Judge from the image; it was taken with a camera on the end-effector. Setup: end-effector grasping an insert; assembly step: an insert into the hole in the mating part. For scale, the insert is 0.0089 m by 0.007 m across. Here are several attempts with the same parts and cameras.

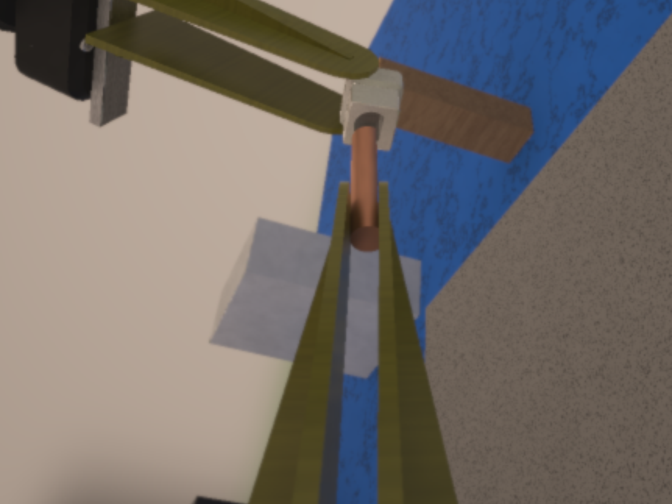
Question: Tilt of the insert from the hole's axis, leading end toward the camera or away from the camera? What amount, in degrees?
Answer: Toward, 10 degrees

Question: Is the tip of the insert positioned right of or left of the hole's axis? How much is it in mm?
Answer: Left, 1 mm

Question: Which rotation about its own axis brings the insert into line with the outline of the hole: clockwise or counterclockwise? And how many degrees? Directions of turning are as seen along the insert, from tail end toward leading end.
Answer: Clockwise, 13 degrees
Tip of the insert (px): (367, 138)
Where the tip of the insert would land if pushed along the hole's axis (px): (367, 121)

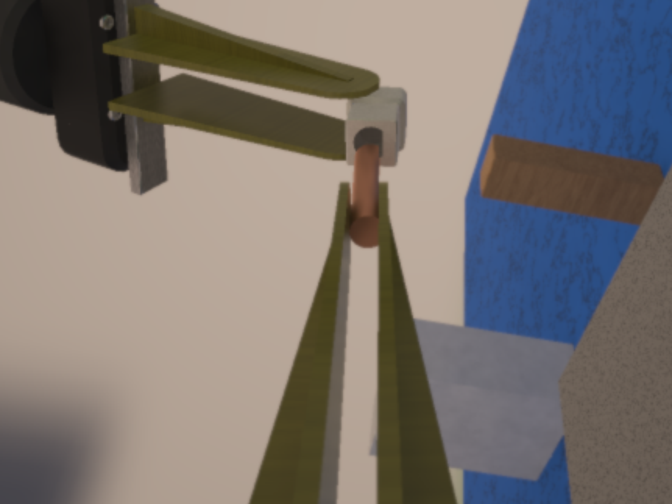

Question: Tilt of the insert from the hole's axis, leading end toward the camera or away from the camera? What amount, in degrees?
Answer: Toward, 1 degree

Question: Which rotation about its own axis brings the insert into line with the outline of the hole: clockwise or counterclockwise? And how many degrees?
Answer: 0 degrees
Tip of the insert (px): (370, 158)
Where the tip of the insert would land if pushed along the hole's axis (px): (370, 156)

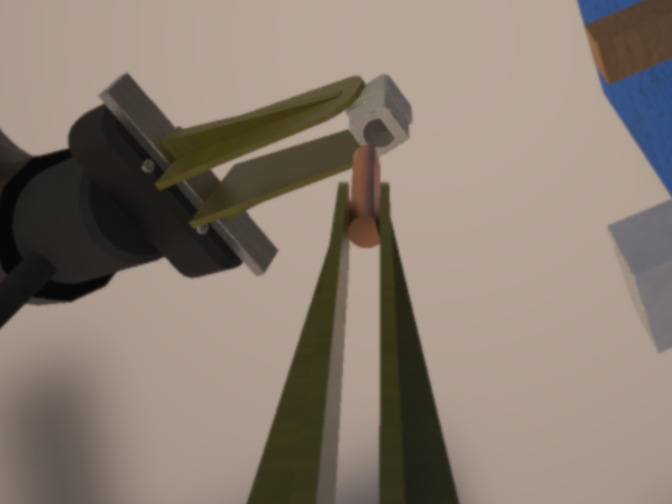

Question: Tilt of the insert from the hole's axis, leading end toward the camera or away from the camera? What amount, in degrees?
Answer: 0 degrees

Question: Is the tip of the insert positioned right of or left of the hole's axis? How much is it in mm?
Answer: Left, 3 mm

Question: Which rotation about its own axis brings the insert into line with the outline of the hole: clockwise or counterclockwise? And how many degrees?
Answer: Counterclockwise, 21 degrees
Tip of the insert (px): (369, 158)
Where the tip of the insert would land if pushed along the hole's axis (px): (370, 120)

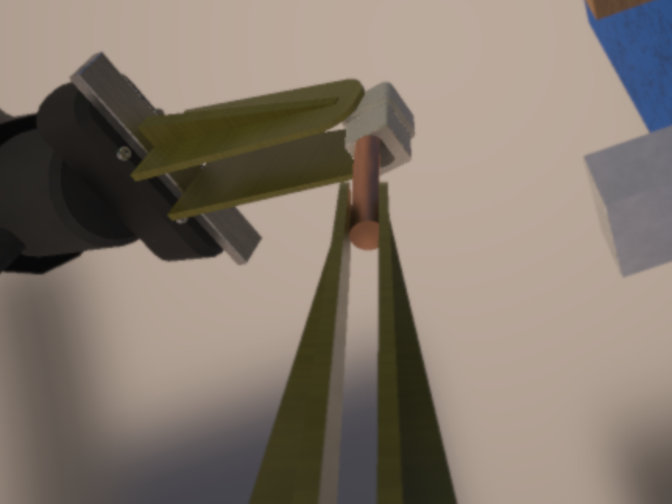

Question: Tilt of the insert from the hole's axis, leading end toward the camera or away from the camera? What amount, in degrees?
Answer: 0 degrees

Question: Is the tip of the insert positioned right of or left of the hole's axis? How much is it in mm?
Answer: Left, 2 mm

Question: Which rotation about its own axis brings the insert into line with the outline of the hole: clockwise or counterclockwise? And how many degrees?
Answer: Counterclockwise, 31 degrees
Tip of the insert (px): (370, 148)
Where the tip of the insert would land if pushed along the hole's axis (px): (370, 142)
